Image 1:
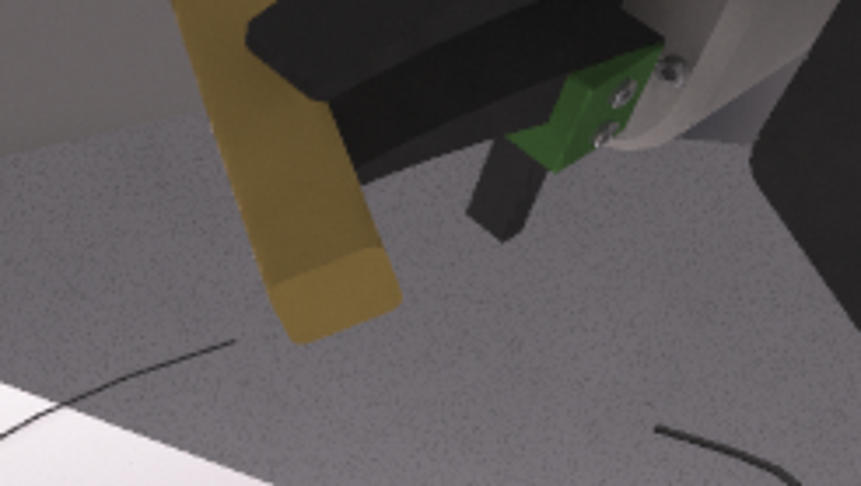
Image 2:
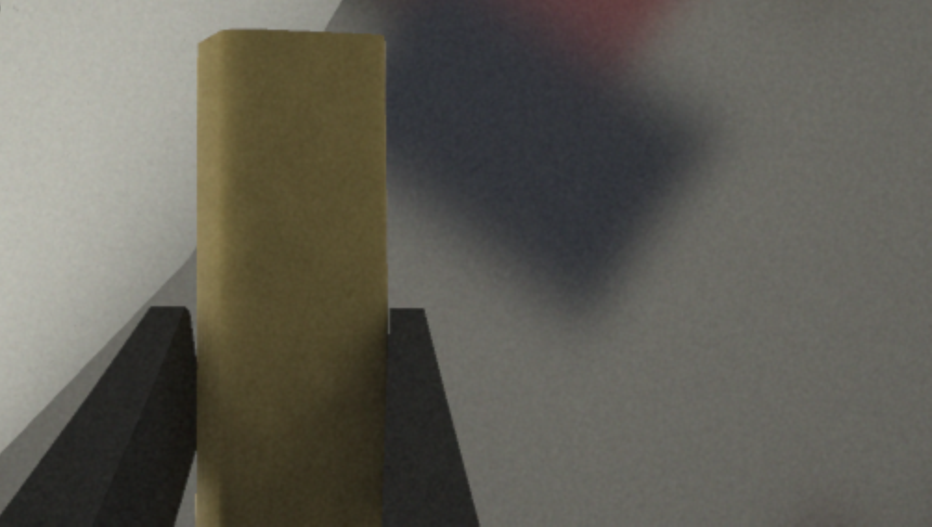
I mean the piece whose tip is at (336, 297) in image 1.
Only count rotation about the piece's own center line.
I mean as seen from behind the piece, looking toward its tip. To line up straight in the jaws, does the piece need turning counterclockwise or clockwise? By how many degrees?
25.3° counterclockwise

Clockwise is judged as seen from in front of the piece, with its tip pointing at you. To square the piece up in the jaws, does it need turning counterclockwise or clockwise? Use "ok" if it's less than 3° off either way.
clockwise

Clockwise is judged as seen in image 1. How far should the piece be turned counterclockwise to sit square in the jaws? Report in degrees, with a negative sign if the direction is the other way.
-25.3
